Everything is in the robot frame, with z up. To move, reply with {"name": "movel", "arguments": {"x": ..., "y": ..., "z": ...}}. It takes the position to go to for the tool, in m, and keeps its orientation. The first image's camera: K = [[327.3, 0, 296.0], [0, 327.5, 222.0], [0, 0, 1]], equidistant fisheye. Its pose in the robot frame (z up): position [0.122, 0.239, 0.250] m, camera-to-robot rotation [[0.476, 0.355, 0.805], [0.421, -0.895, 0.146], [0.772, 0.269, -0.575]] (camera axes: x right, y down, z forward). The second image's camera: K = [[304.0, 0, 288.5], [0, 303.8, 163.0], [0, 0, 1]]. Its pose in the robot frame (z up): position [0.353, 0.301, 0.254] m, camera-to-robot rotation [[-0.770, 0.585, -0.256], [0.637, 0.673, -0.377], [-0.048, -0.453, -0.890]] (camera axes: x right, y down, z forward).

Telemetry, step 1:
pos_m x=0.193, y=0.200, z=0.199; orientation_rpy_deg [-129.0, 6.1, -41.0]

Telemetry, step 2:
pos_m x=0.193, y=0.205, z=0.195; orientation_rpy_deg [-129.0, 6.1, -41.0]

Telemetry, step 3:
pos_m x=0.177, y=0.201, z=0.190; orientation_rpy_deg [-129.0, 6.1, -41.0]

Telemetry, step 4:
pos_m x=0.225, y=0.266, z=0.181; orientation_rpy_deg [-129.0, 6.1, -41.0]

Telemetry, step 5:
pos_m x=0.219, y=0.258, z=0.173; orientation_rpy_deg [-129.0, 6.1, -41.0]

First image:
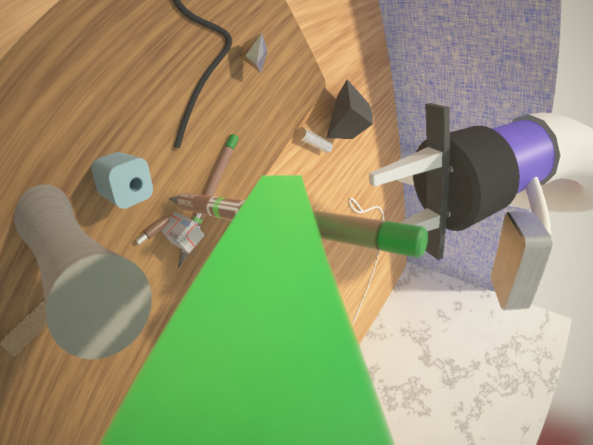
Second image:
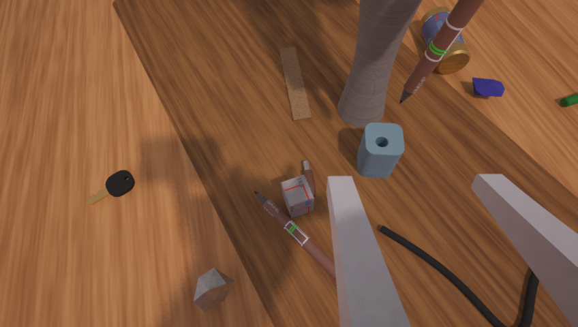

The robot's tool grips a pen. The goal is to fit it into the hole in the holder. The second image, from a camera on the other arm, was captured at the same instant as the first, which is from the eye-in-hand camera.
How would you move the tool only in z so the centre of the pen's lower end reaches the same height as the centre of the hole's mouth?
{"name": "movel", "arguments": {"x": 0.219, "y": 0.258, "z": 0.125}}
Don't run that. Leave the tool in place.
{"name": "movel", "arguments": {"x": 0.219, "y": 0.258, "z": 0.173}}
